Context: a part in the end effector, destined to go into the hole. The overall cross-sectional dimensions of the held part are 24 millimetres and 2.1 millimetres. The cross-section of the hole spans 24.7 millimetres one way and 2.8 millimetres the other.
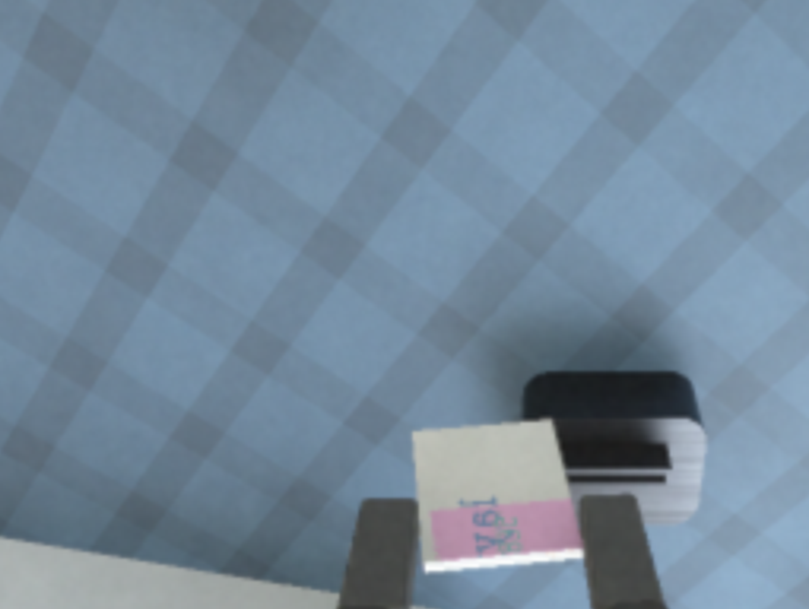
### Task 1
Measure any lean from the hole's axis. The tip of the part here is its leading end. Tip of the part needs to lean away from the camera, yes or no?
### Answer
Yes
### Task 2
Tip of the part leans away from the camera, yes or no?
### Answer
No
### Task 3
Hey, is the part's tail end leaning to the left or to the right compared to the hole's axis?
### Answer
right
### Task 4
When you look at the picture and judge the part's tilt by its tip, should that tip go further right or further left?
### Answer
The tip should go further right.
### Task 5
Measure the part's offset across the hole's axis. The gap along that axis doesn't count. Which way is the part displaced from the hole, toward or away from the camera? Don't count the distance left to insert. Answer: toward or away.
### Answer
toward
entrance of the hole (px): (612, 478)
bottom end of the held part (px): (482, 429)
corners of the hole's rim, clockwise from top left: (559, 473), (666, 473), (665, 483), (559, 483)
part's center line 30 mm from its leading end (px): (502, 551)
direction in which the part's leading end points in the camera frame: [-0.12, -0.67, 0.73]
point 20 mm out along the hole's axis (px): (618, 532)
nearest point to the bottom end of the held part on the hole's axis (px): (625, 603)
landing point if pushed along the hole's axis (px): (490, 318)
